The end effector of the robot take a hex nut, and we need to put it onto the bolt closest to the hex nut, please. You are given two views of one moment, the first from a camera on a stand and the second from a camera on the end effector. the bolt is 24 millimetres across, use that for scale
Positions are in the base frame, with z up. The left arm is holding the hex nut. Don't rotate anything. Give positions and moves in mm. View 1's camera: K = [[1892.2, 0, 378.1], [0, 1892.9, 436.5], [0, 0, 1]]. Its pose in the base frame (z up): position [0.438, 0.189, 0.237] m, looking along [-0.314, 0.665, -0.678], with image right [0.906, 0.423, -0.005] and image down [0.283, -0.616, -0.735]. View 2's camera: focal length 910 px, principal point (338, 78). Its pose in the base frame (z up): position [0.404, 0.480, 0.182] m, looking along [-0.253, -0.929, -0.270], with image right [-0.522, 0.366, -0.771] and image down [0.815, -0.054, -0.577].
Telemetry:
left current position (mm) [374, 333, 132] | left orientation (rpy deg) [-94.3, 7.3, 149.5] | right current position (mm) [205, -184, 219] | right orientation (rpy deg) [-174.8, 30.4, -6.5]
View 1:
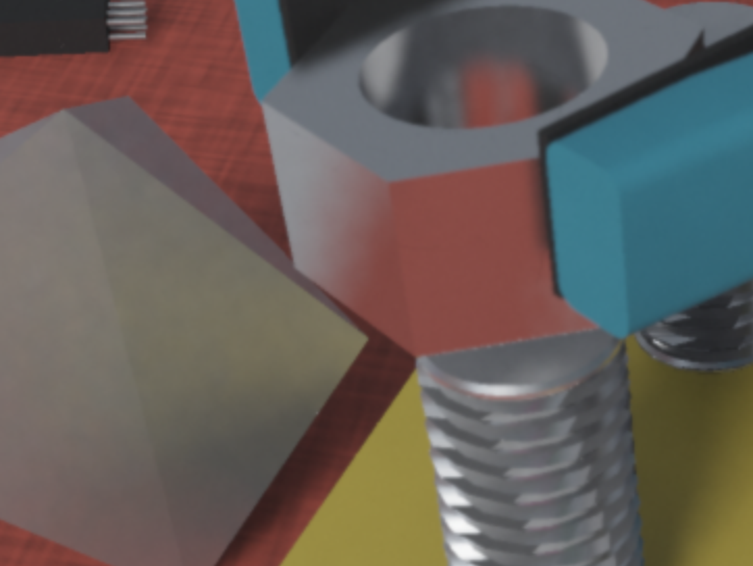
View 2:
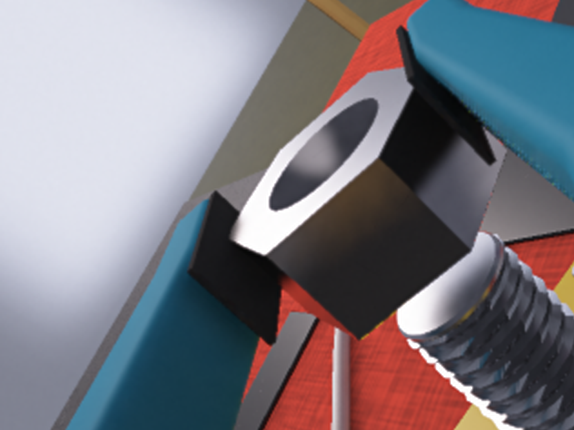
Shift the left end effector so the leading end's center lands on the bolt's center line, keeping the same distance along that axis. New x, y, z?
[375, 332, 132]

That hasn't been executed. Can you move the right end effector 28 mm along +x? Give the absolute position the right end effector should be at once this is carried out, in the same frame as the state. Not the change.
[233, -184, 219]
